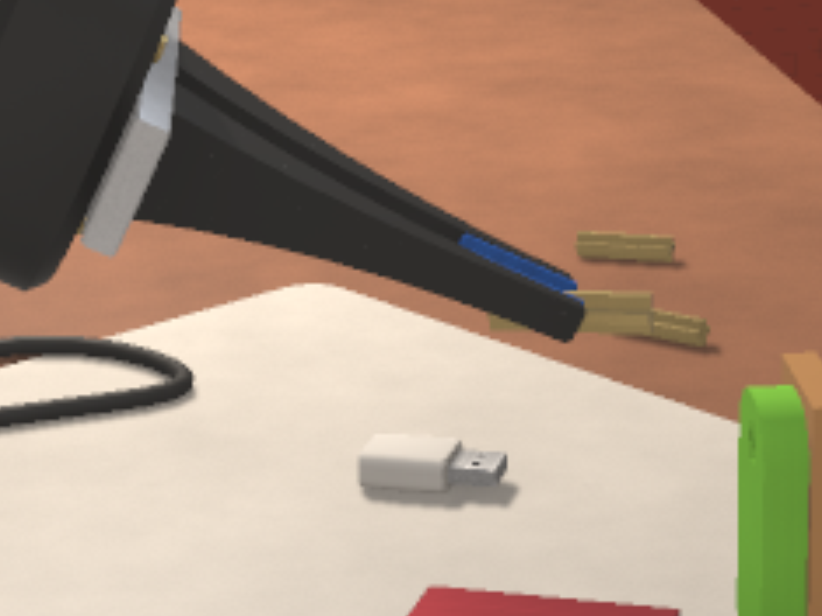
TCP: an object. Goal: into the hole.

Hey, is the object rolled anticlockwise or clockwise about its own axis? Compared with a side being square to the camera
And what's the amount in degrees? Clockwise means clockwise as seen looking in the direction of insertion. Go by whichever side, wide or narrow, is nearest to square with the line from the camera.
Can't tell exactly from this view: probably between 54° clockwise and 14° clockwise. I'd look again from closer, or from another side.
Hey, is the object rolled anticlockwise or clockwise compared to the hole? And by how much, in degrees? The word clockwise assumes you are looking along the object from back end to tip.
Can't tell exactly from this view: somewhere between 12° clockwise and 28° anticlockwise. I'd look again from closer, or from another side.
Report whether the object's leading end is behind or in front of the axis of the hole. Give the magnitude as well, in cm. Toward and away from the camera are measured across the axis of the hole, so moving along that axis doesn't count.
Hard to tell from this view: somewhere between 2.90 cm in front and 1.20 cm in front. I'd look again from closer, or from another side.
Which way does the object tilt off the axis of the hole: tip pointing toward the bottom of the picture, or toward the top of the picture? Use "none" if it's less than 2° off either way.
Down
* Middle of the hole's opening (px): (751,441)
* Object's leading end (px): (651,313)
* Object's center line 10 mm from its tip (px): (597,312)
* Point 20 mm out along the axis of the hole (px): (649,446)
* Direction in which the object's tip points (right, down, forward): [0.99, 0.04, -0.10]
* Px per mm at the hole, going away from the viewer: 0.9
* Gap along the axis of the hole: 2.10 cm
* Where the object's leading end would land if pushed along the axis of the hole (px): (762,308)
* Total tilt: 14°
